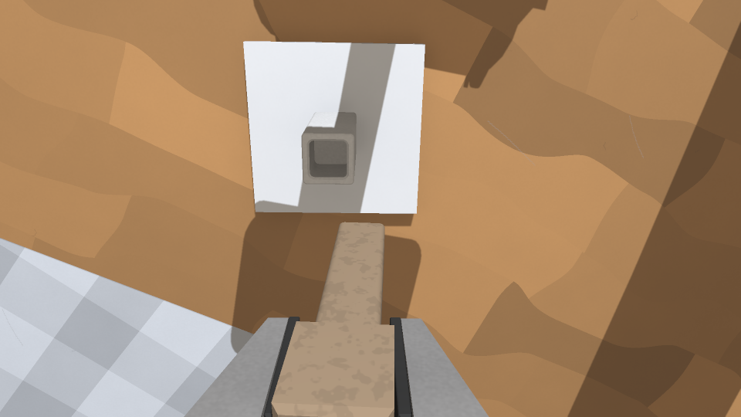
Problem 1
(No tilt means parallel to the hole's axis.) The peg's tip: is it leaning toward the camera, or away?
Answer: toward
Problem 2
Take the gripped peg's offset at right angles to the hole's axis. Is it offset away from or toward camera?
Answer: Away
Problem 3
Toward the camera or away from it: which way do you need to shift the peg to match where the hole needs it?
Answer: Toward
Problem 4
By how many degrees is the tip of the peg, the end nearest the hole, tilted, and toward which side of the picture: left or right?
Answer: 3° to the right
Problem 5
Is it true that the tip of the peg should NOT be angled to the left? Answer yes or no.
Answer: no
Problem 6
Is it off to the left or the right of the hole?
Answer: right
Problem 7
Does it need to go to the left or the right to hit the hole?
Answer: left
